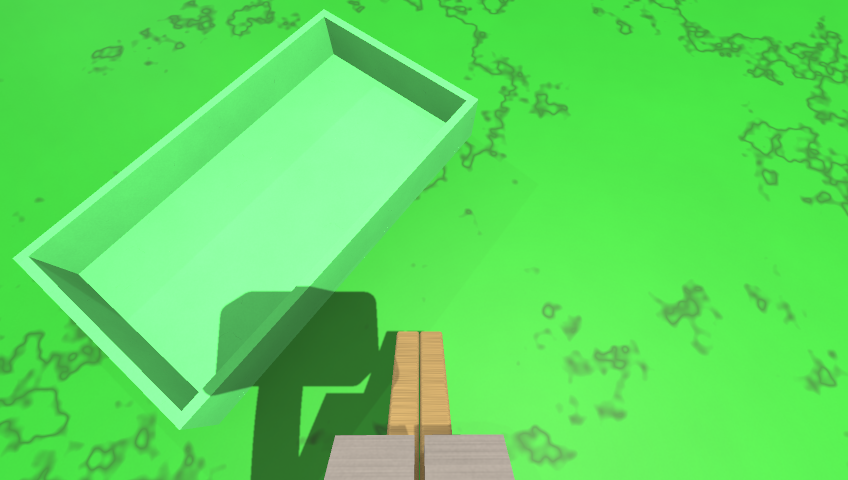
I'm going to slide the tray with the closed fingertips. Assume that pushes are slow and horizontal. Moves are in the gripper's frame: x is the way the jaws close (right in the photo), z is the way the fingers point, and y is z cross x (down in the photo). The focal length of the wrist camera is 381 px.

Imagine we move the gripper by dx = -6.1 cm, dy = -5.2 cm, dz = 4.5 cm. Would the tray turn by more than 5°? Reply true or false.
false

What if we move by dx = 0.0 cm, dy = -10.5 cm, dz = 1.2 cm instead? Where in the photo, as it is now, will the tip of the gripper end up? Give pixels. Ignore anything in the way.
(420, 33)
